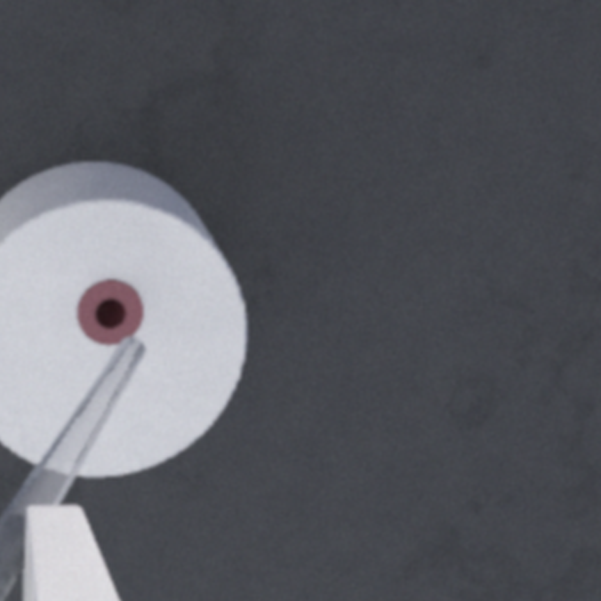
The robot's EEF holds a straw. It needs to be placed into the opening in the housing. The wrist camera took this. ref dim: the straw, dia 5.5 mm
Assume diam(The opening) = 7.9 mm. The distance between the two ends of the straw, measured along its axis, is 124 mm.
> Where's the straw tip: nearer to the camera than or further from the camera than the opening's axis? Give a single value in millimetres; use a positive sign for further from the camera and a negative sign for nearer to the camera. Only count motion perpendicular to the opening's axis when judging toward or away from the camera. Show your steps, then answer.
Leading end at [131, 350], opening at [110, 313]
Gap along the axis ≈ 65.3 mm
Pushed straight in, it lands at [104, 259]
Its miss has a component of 53.2 px nearer to the camera
Scale that way ≈ 3.94 px/mm
Offset = 53.2 / 3.94 = 13.5 mm
Final answer: -13.5
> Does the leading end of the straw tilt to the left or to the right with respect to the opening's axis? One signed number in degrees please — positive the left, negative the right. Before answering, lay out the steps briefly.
Leading end at [131, 350]
50 mm back along its center line: [86, 422]
If it were straight, that would be at [163, 455]
The difference has a component of 64.5 px to the left
At about 6.29 px/mm, that's 64.5 / 6.29 = 10.3 mm
Its tail end leans asin(10.3 / 50) = 12° that way, so its leading end points to the right
Final answer: -12
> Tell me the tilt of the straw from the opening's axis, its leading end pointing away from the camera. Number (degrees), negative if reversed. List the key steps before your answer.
Leading end at [131, 350]
50 mm back along its center line: [86, 422]
If it were straight, that would be at [163, 455]
The difference has a component of 48.6 px nearer to the camera
At about 5.7 px/mm, that's 48.6 / 5.7 = 8.5 mm
Its tail end leans asin(8.5 / 50) = 10° that way, so its leading end points further from the camera
Final answer: 10
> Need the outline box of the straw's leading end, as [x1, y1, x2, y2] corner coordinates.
[118, 336, 145, 364]
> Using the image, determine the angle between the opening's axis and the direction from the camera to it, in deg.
19
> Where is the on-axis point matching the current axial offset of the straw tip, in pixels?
[138, 414]
